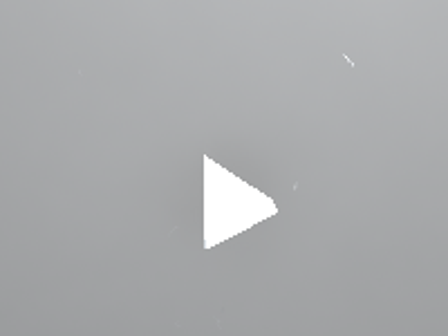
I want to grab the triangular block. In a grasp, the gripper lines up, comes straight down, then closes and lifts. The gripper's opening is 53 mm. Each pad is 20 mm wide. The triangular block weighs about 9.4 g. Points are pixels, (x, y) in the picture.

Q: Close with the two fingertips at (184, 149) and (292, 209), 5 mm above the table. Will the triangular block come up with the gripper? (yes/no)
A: yes
